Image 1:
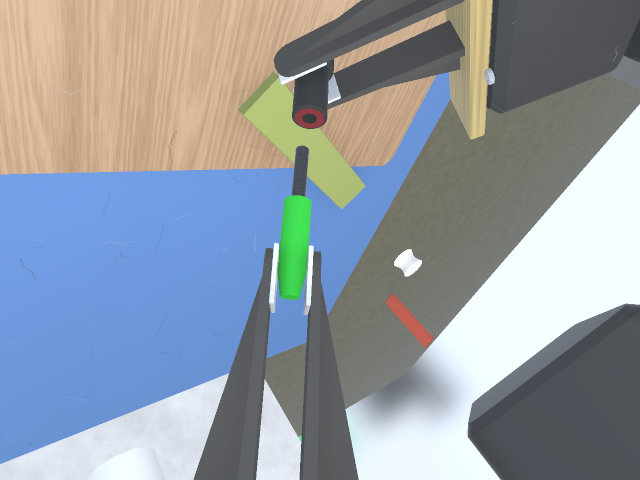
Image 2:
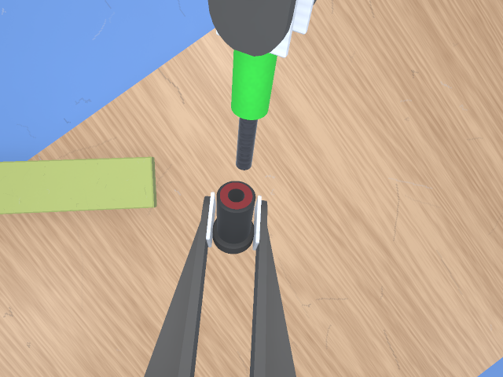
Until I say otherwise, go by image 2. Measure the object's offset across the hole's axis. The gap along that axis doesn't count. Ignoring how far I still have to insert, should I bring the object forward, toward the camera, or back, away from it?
I should bring it forward.
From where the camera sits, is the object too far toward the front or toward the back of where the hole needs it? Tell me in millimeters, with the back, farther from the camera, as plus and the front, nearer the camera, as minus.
+1.1 mm
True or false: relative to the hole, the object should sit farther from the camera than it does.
False
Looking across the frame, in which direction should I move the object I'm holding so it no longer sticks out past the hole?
To the left.
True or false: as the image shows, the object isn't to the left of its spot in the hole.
True
